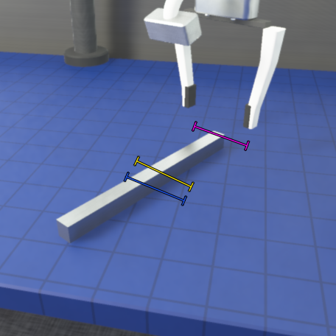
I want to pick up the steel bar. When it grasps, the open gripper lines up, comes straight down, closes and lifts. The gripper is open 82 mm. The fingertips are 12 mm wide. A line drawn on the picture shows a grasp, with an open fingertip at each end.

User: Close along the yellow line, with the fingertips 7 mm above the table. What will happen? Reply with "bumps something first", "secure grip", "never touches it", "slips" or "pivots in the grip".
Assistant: secure grip
